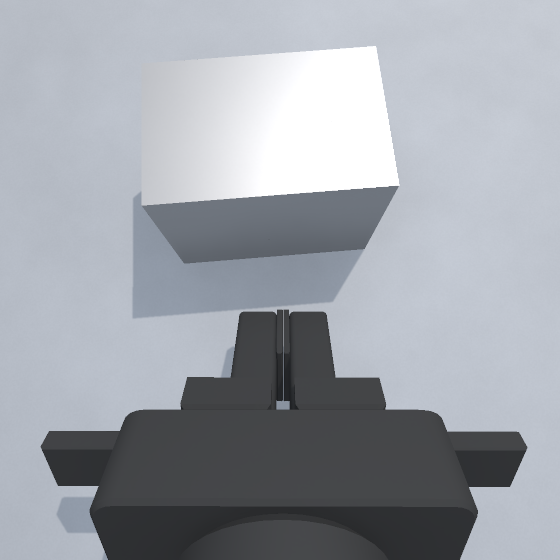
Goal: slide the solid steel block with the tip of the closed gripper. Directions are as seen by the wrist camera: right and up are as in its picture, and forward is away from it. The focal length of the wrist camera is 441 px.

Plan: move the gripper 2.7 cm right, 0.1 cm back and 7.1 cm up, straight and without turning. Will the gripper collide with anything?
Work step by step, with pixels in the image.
Path of the gripper's tip: (283, 333) to (355, 148)
Height above the table: 1.7 cm to 3.6 cm
After 3.4 cm, a finger hits the solid steel block at (278, 227).
Answer: Yes.
